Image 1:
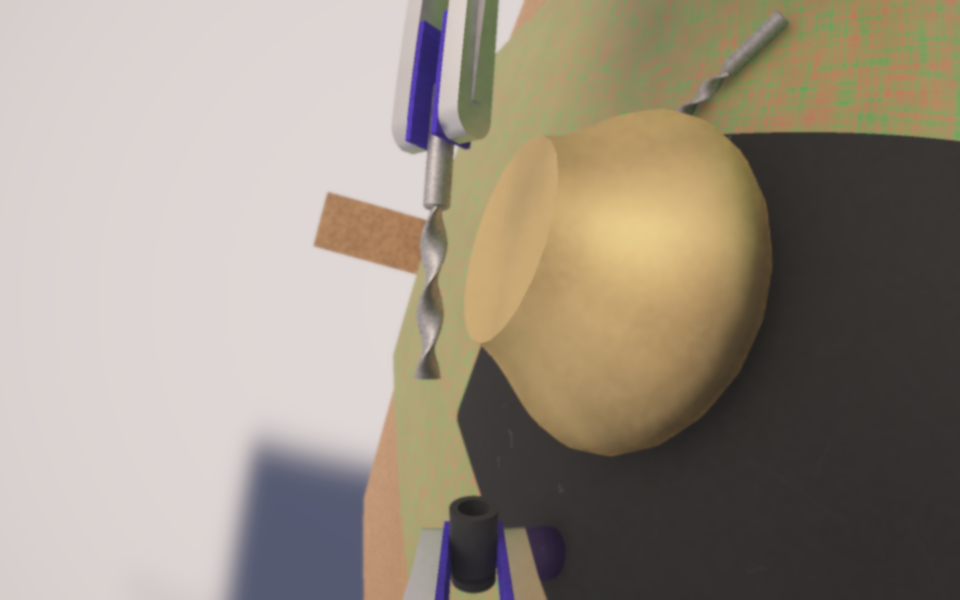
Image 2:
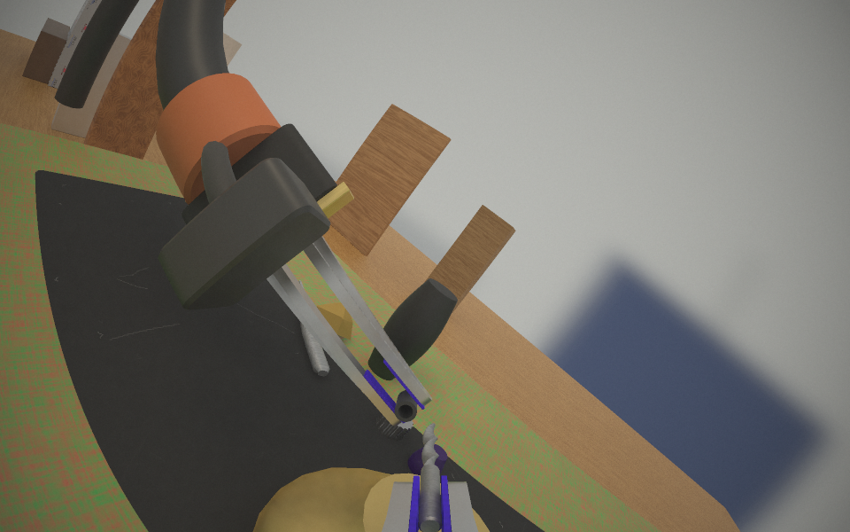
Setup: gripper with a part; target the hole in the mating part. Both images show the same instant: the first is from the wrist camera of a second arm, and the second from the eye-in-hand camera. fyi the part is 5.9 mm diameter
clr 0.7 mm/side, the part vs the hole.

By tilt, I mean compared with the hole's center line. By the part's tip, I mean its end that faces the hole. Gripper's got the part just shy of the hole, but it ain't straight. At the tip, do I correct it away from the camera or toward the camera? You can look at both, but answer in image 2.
Away
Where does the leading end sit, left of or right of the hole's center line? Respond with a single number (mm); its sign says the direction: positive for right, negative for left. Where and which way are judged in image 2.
+11.2
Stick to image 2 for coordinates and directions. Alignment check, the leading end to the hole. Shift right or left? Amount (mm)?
11.2 mm left
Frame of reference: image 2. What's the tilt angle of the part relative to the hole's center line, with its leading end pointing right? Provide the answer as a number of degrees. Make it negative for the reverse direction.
+1
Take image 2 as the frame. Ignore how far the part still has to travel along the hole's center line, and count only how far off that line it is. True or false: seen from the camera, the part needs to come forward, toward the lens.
False
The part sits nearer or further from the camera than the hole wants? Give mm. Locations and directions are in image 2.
Nearer, 2.2 mm.
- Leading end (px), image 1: (427, 378)
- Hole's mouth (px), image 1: (473, 507)
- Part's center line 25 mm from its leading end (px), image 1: (432, 260)
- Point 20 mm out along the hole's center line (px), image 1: (474, 426)
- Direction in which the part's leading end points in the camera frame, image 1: [-0.05, 1.00, 0.03]
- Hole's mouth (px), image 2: (405, 411)
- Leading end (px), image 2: (430, 428)
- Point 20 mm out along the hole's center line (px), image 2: (403, 425)
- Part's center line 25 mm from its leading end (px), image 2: (430, 455)
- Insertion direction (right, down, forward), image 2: [-0.01, 0.09, 1.00]
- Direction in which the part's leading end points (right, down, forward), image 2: [0.01, 0.05, 1.00]
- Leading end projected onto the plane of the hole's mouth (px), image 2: (428, 408)
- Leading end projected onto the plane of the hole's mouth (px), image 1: (430, 494)
